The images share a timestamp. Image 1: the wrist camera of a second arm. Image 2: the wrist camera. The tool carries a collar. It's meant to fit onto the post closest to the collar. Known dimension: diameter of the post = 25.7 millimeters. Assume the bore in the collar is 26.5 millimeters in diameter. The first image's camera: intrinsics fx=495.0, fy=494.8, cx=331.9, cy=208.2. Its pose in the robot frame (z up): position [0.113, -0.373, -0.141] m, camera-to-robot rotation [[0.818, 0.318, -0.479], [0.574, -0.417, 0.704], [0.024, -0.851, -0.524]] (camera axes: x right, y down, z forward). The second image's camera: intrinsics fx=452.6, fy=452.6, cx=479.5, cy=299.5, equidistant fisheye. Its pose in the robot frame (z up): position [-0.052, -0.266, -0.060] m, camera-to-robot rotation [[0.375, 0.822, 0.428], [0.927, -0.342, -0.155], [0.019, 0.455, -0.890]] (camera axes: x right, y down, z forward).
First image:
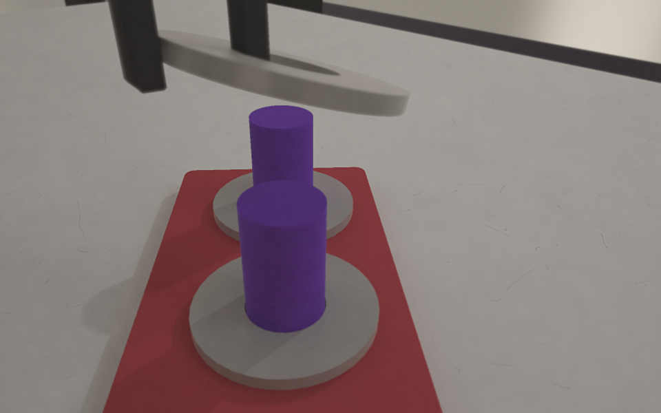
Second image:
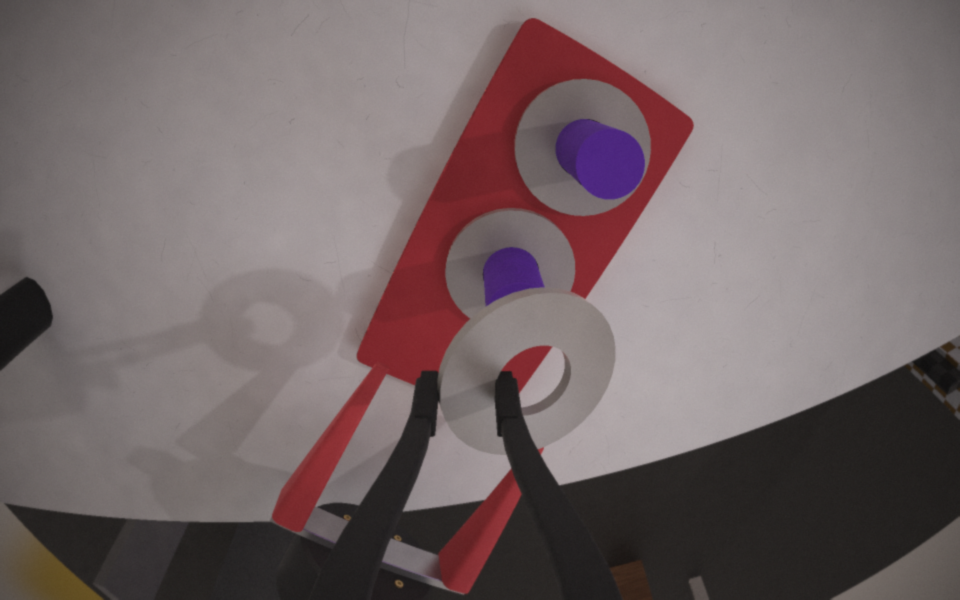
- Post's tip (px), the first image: (282, 201)
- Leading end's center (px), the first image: (283, 80)
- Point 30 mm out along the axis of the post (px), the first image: (278, 99)
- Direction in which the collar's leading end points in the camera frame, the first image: [-0.24, 0.91, 0.33]
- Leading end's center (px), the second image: (528, 374)
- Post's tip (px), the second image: (519, 313)
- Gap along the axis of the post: 36 mm
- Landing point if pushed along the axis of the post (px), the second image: (518, 320)
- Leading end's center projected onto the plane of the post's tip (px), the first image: (286, 206)
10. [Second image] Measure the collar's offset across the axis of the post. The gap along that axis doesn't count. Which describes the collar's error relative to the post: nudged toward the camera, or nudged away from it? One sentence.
It's nudged away from the camera.
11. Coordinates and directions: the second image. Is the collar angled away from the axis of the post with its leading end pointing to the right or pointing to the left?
Left
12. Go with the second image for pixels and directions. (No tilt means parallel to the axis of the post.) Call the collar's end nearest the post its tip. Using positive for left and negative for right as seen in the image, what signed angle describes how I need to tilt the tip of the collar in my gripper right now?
-17°
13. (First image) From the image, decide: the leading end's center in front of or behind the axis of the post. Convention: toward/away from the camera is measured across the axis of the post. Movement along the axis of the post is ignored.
In front
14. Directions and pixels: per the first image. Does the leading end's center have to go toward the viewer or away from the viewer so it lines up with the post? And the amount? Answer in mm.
3 mm away
